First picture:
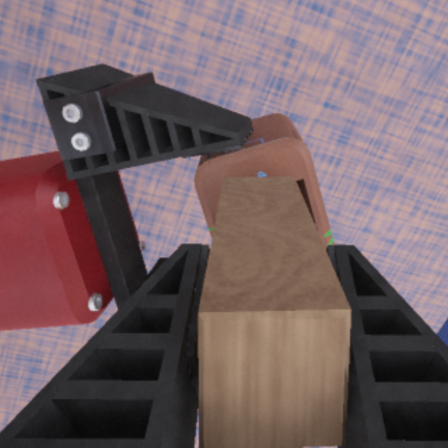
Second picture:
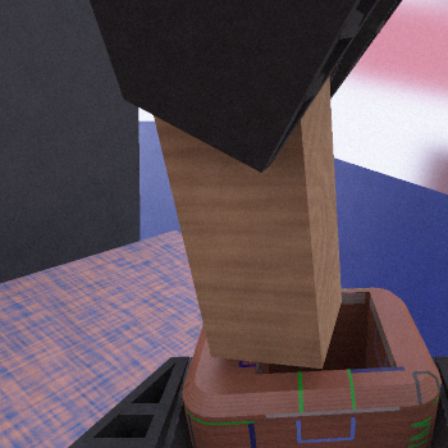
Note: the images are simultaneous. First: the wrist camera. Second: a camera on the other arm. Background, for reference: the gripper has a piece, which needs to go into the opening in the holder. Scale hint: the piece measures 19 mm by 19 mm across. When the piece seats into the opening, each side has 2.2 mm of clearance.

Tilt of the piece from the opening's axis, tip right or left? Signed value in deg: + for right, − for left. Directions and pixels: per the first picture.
0
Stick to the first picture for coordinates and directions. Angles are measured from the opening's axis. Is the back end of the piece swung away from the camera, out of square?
No
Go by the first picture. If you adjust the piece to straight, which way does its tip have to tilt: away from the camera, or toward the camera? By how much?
Toward the camera, 4 degrees
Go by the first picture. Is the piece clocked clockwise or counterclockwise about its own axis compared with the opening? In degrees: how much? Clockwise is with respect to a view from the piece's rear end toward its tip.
Clockwise, 16 degrees
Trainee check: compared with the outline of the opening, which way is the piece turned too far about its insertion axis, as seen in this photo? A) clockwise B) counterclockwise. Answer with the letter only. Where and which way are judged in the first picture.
A
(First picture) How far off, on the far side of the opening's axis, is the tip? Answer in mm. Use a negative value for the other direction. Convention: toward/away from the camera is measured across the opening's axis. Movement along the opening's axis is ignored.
-6.9
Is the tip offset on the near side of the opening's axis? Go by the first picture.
Yes
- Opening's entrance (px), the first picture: (273, 228)
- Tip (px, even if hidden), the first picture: (258, 209)
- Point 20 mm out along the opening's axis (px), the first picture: (280, 267)
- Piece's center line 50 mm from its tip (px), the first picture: (268, 321)
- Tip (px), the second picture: (282, 329)
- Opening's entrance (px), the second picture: (320, 326)
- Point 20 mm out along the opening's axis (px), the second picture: (320, 230)
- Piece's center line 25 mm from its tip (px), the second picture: (264, 200)
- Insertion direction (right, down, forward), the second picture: [0.01, 0.91, 0.42]
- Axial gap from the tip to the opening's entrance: 1.6 mm
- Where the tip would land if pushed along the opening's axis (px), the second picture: (282, 336)
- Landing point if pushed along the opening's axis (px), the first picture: (258, 207)
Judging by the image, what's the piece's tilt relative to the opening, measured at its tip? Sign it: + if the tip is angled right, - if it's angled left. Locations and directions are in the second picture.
4°
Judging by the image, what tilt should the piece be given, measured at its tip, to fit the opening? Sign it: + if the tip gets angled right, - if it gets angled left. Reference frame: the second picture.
-4°
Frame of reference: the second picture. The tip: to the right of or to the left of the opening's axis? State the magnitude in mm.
Left, 7.2 mm
